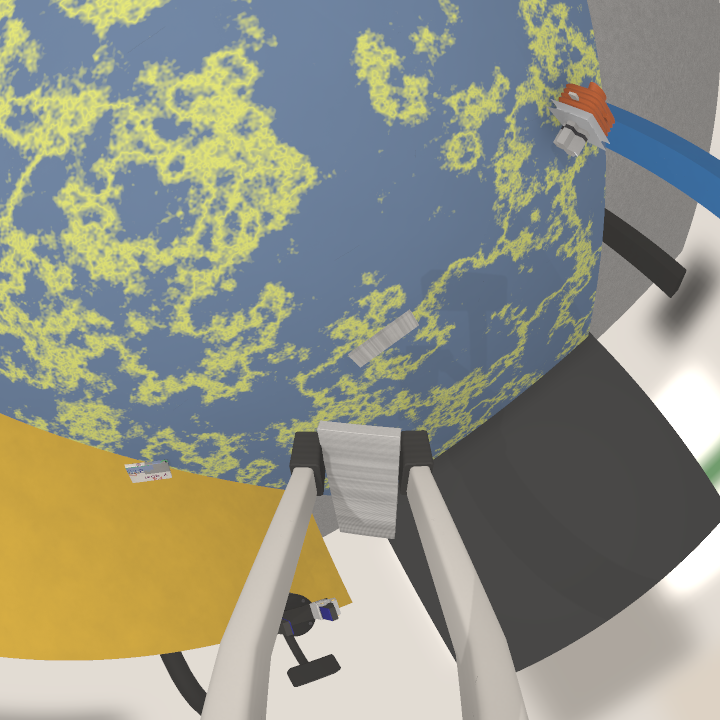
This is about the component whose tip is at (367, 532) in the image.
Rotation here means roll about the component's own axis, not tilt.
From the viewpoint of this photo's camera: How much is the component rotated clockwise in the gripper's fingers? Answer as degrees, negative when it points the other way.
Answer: 11
